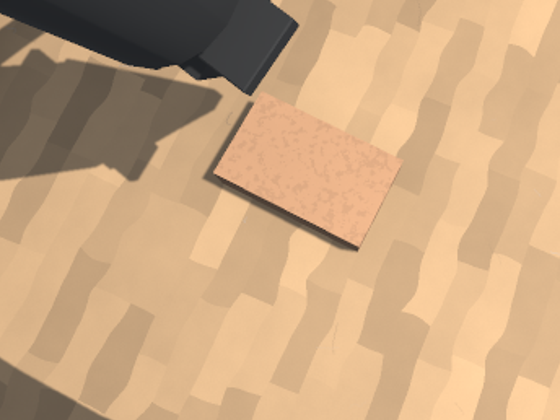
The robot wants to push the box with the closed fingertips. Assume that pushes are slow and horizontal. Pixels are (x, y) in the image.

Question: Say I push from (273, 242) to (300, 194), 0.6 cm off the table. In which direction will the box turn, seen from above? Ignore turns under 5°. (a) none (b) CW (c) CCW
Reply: a
